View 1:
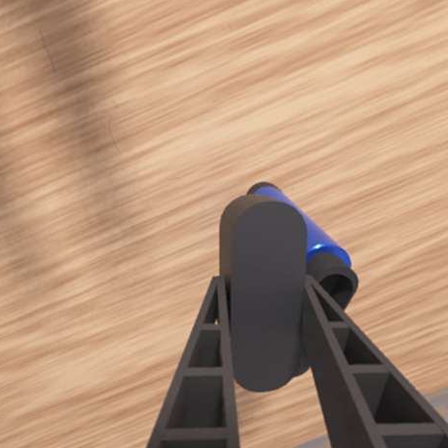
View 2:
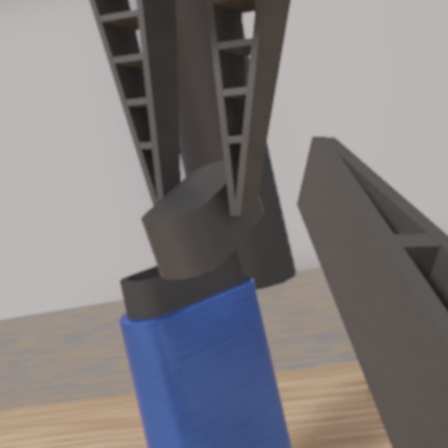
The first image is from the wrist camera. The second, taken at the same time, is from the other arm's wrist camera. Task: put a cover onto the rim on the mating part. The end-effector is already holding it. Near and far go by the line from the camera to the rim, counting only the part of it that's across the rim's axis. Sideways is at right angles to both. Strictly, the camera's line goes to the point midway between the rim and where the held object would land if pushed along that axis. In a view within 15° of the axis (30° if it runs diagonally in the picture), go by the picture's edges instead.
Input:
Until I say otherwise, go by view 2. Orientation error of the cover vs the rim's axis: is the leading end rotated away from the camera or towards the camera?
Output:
Away
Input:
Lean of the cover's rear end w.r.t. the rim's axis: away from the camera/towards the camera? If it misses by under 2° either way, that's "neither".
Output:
Towards
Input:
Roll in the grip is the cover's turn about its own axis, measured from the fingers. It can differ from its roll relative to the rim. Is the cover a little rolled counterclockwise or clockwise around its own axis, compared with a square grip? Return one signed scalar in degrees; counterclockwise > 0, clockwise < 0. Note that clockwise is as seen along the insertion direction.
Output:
0
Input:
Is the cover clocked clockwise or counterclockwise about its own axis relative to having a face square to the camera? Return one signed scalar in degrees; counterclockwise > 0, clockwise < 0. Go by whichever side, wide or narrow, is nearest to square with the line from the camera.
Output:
-28
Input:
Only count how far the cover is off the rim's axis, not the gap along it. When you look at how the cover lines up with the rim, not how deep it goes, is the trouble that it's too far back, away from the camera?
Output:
No
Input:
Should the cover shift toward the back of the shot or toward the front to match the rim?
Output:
Toward the back
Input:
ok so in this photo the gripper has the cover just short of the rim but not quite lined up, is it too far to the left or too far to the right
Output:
too far to the right
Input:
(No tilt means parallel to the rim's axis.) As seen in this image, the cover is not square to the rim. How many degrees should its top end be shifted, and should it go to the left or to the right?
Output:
6 degrees, to the right
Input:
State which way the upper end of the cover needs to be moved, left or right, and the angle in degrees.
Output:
Right, 6 degrees
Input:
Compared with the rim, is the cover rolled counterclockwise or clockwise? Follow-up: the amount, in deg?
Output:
Counterclockwise, 22°
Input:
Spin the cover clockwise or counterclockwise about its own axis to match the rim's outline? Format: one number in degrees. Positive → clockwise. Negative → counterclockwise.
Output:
22
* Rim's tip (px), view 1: [314, 325]
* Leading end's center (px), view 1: [251, 281]
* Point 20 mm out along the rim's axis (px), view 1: [337, 362]
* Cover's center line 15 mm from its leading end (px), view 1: [265, 299]
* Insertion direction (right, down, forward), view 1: [-0.13, -0.38, 0.92]
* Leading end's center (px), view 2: [215, 241]
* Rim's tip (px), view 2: [179, 263]
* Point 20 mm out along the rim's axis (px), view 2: [166, 205]
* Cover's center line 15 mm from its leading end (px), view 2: [198, 194]
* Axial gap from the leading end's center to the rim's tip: 11.1 mm
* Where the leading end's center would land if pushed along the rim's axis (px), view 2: [223, 278]
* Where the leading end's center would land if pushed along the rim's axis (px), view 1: [243, 265]
